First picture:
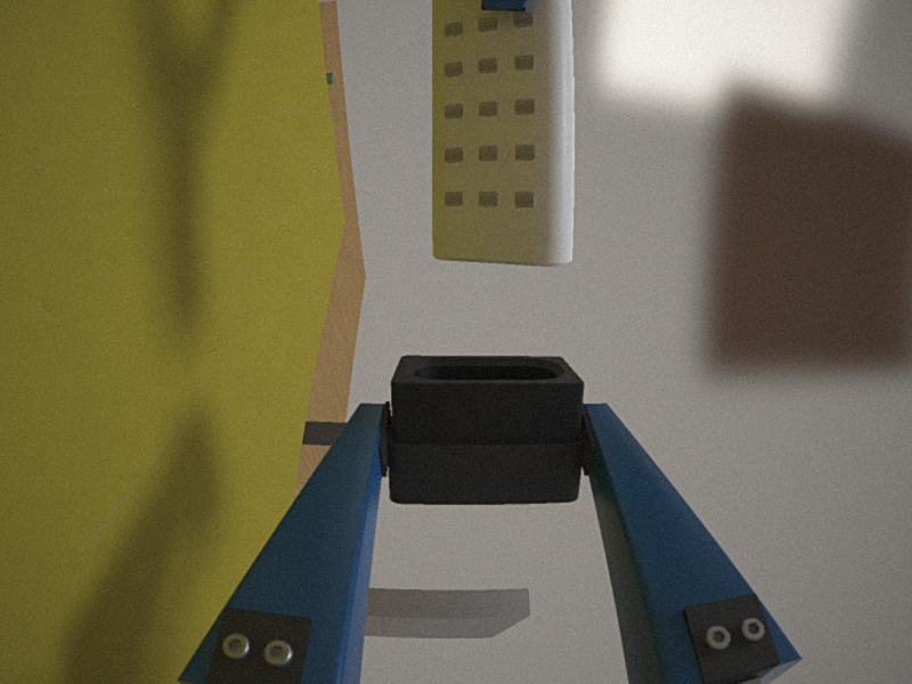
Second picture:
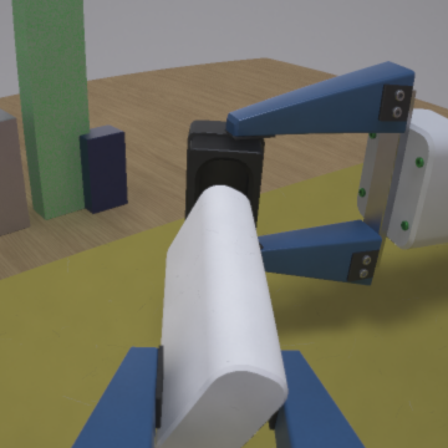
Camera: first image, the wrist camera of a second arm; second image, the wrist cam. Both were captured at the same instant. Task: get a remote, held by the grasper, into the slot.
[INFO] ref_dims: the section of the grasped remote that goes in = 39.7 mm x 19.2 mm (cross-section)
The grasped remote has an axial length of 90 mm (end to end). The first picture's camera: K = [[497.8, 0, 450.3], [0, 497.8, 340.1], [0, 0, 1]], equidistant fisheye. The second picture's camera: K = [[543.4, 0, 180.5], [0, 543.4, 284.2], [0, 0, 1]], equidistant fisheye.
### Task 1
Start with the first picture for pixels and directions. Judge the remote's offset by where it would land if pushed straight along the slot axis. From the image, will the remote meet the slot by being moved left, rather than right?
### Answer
Yes
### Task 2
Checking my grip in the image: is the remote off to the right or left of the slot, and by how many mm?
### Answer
Right, 3.7 mm
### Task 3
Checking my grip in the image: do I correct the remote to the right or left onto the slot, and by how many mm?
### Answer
Left, 3.7 mm
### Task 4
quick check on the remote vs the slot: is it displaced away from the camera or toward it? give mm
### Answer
away from the camera, 5.8 mm
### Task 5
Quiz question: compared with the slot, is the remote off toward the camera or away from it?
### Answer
Away from it
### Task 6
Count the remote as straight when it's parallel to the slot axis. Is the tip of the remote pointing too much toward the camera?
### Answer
No
